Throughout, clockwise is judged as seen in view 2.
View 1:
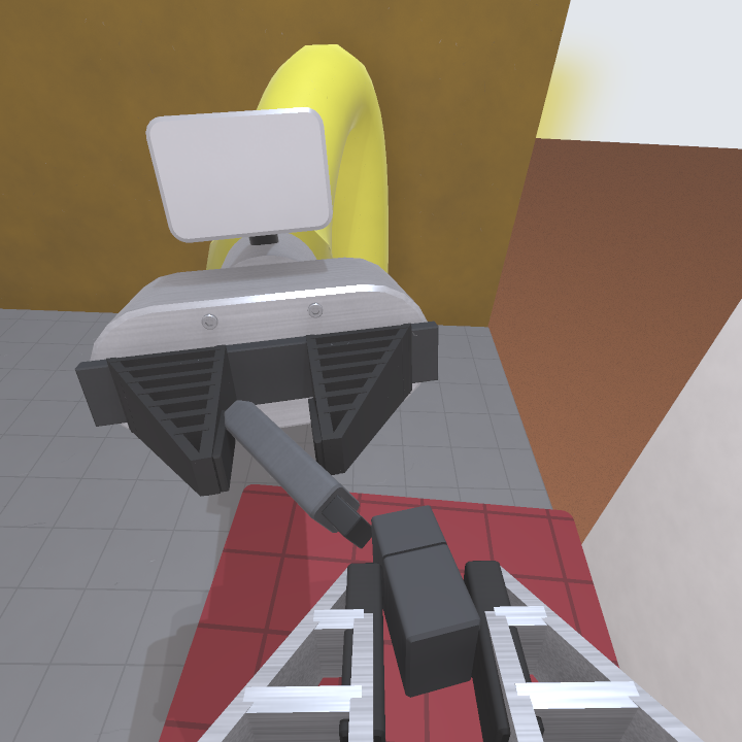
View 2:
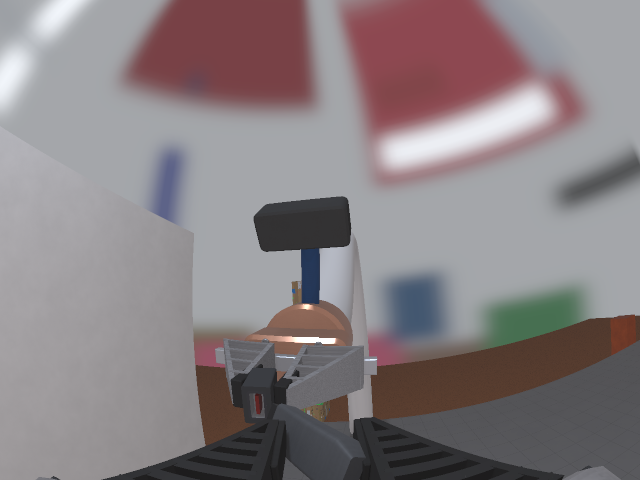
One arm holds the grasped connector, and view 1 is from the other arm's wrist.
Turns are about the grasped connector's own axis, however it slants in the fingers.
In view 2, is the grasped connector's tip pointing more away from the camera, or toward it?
Away

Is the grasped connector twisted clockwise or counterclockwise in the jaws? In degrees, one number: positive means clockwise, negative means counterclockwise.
24
